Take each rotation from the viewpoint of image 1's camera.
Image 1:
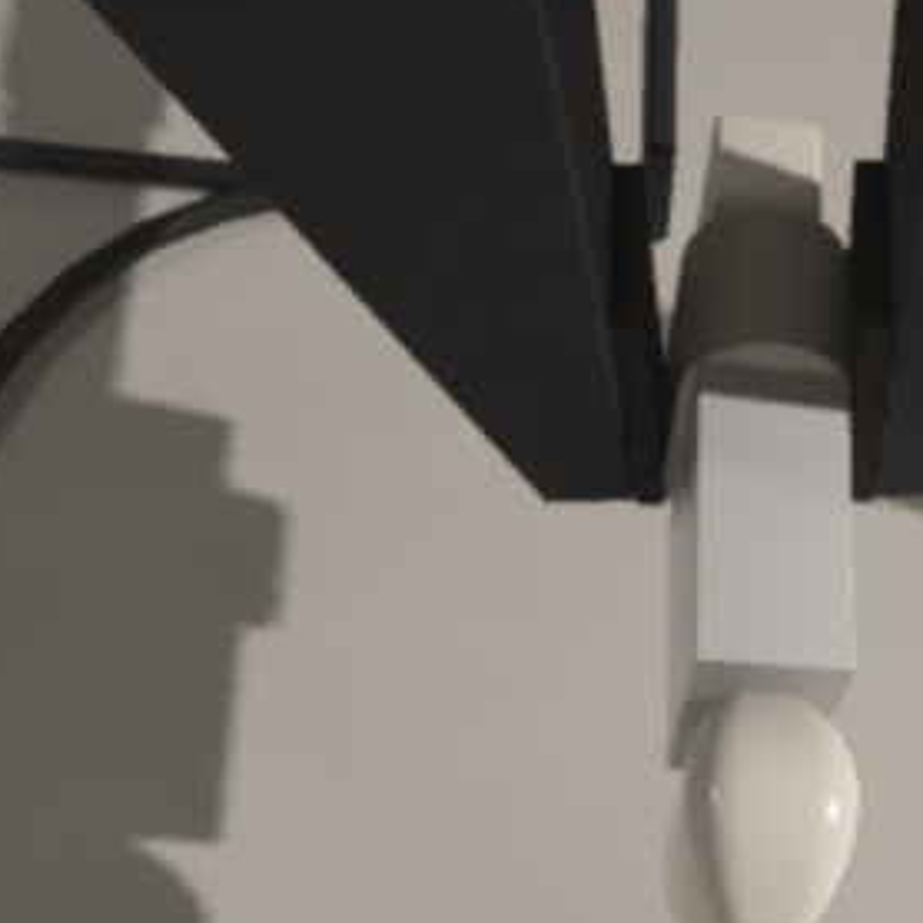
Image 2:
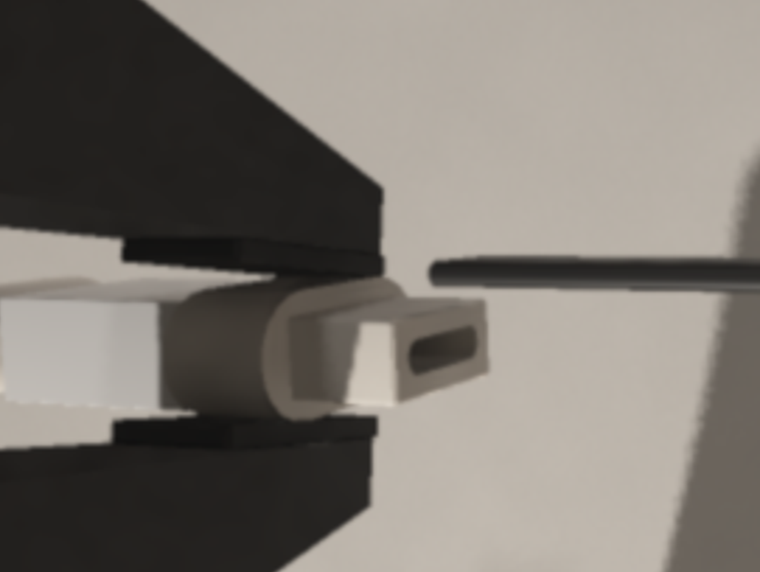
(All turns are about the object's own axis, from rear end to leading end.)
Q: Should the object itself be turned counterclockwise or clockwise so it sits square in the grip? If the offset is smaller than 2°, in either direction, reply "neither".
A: counterclockwise

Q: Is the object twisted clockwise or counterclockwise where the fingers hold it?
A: clockwise
